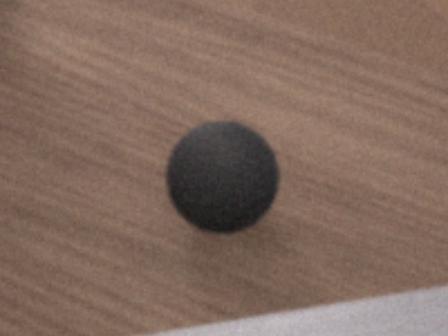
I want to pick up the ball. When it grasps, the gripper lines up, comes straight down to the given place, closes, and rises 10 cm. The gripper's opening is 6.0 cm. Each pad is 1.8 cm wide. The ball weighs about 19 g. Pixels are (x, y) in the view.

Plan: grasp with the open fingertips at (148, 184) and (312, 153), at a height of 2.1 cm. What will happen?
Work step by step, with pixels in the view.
Way in: clear.
The fingers overlap it by 1.8 cm from their tips.
Width at the pads: 3.8 cm
Once gripped, the pads press on it about 10° from head-on.
Weight: about 19 g
Center of mass: (222, 177), 0.2 cm horizontally from the middle of where it's gripped
The pads can hold that.
Answer: It's held firmly, and lifts cleanly.
